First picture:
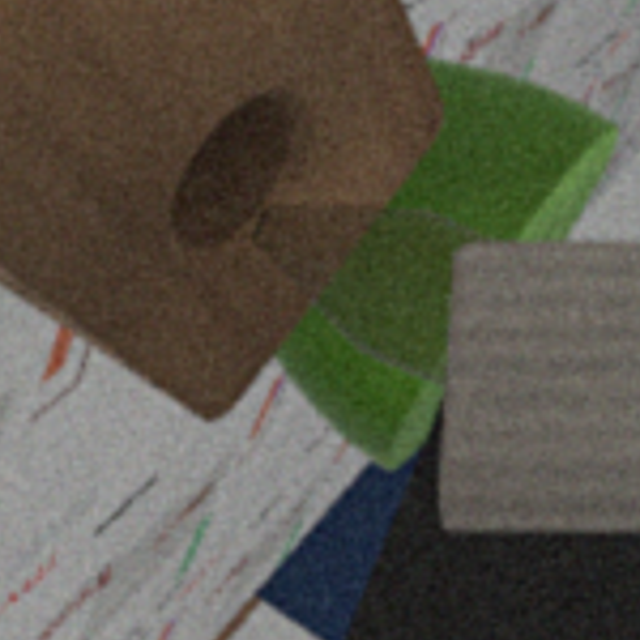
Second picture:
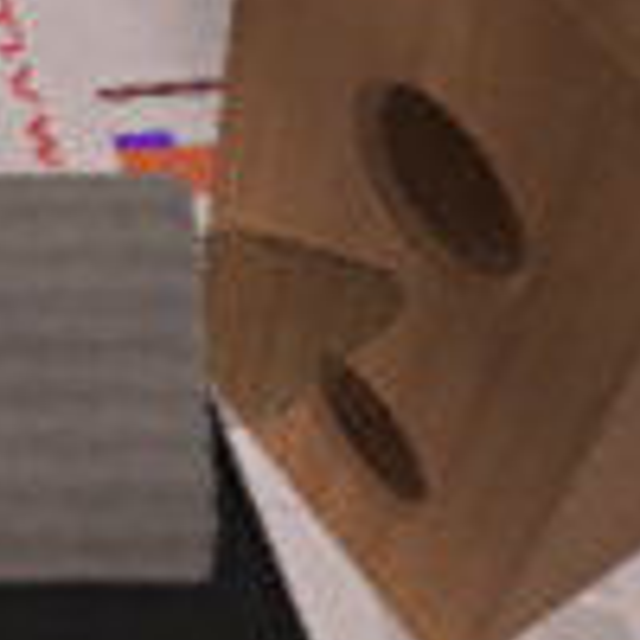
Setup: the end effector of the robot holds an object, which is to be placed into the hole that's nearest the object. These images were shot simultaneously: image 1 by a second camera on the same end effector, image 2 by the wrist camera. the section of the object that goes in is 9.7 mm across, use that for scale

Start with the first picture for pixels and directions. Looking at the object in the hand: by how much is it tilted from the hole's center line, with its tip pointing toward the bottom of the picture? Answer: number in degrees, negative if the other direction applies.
+8
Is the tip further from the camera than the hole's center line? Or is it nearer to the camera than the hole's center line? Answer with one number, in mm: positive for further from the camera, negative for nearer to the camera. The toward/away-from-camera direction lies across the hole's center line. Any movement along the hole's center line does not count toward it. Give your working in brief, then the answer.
The first picture: tip at (261, 222), hole at (243, 179)
The second picture: tip at (390, 293), hole at (437, 191)
Let g be the gap along the axis, d the offset away from the first picture's camera, and s the offset downward in the first picture
s ≈ 1.7 mm
In the first picture it looks 2.2 mm out along the axis: 0.87 g + 0.49 d - 0.01 s = 2.2
In the second picture it looks 4.8 mm out along the axis: 0.9 g - 0.37 d - 0.22 s = 4.8
Solving: g = 4.4 mm, d = -3.3 mm
=> -3.3
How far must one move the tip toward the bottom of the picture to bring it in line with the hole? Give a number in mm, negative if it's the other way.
-1.7
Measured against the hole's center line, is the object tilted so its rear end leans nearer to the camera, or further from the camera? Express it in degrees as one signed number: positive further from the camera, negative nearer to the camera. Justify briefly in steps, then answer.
If it were straight, the object would be seen about 62° from end-on
It's seen about 83° from end-on
Its rear end leans 83 - 62 = 21° further from the camera, so its tip points nearer to the camera
=> +21
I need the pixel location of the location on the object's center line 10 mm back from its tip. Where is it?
(410, 287)
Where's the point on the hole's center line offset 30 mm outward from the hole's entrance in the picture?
(632, 413)
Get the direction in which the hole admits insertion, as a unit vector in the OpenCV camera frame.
[-0.84, -0.48, 0.25]
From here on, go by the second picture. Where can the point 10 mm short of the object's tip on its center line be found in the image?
(224, 328)
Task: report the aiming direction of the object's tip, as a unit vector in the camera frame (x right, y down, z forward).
[0.91, -0.15, 0.40]
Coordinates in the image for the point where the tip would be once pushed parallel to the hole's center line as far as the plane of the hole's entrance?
(457, 250)
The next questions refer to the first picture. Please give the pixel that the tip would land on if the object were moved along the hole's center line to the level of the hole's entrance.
(206, 189)
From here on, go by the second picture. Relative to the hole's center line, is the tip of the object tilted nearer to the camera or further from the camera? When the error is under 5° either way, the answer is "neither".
further
